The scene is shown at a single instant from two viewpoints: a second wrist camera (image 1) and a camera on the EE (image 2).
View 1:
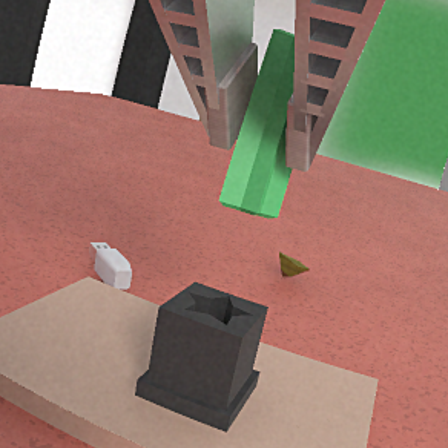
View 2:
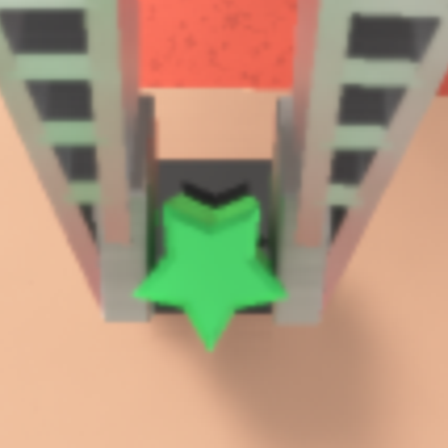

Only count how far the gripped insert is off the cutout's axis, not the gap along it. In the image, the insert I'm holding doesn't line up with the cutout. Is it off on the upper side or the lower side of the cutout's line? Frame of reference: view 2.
lower
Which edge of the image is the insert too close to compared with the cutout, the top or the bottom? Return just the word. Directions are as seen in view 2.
bottom
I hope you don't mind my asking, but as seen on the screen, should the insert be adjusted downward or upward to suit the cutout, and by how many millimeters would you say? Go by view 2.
Upward, 6 mm
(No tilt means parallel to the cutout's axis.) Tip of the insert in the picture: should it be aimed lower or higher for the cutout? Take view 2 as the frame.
lower
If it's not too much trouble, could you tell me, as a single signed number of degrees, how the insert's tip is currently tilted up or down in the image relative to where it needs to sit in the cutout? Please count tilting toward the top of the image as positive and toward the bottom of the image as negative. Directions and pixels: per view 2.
+10°
